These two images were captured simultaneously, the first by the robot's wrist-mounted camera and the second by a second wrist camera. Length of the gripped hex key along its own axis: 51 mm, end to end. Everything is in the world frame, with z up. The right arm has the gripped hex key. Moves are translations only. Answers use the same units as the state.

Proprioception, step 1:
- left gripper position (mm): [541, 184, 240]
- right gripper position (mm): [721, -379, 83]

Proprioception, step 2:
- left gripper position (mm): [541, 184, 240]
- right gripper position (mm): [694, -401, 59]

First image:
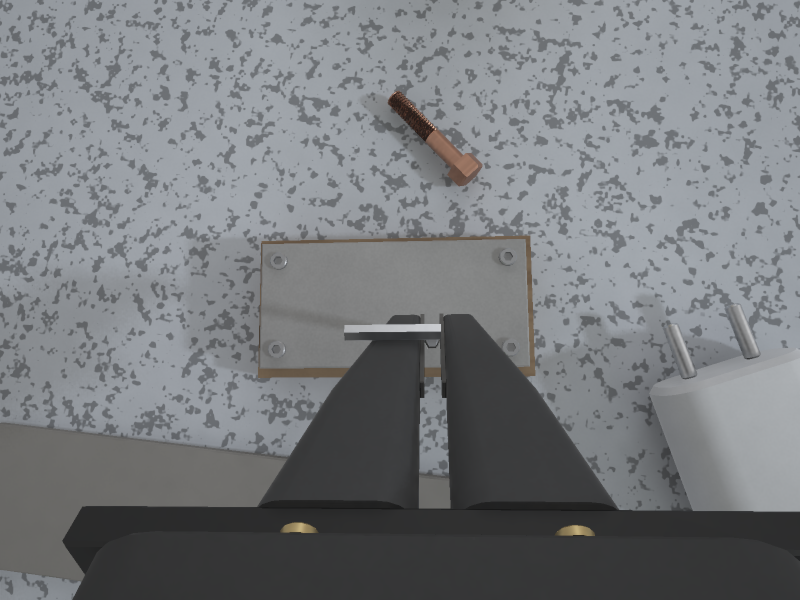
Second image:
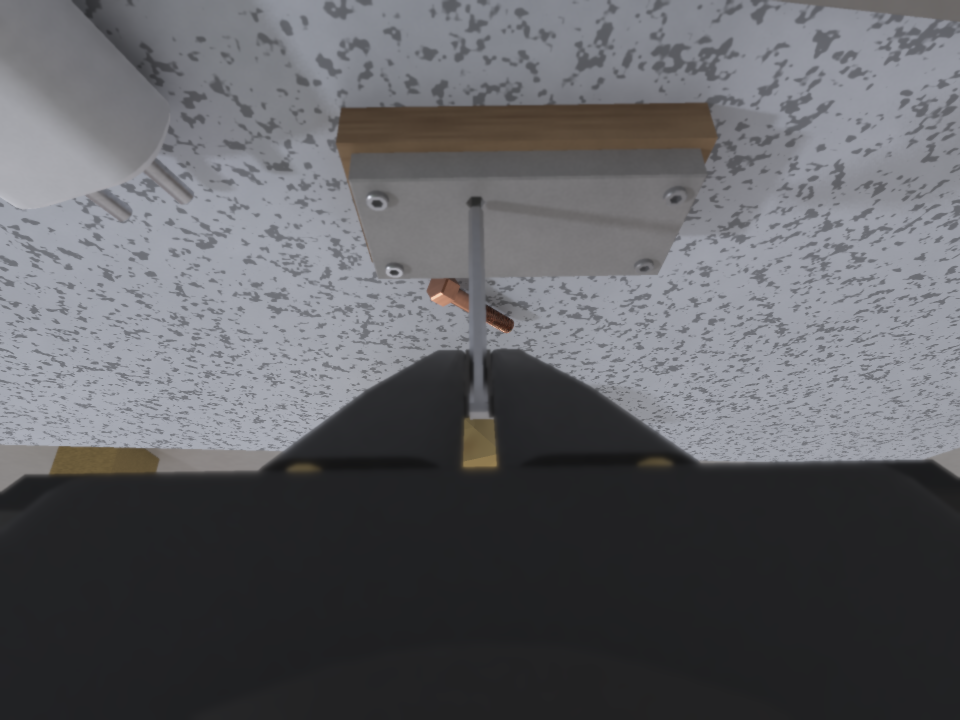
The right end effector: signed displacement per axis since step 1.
[-27, -22, -24]
